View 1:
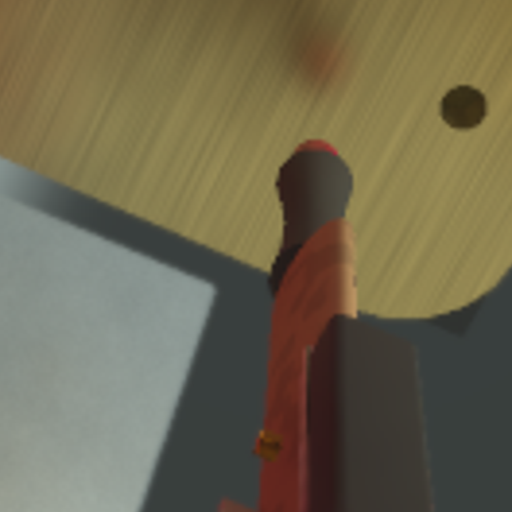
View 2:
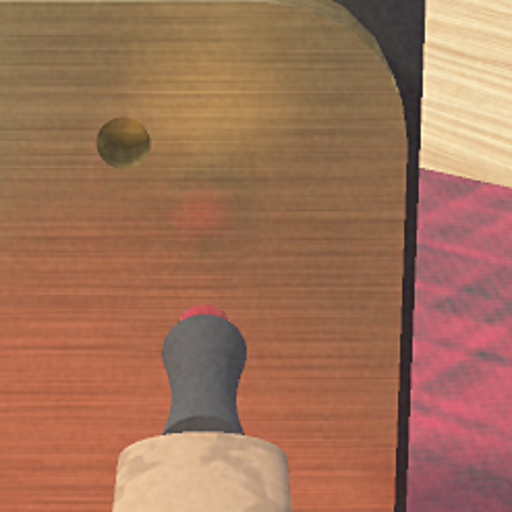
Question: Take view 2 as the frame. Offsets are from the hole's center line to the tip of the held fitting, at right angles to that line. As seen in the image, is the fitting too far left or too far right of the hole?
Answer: Too far right

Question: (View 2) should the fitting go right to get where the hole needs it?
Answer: no

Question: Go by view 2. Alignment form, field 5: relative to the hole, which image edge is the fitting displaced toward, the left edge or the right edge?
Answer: Right edge

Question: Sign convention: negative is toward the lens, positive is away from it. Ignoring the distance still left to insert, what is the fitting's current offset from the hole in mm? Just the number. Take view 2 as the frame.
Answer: 10

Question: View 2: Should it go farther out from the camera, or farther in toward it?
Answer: Farther in toward the camera, 10 mm.
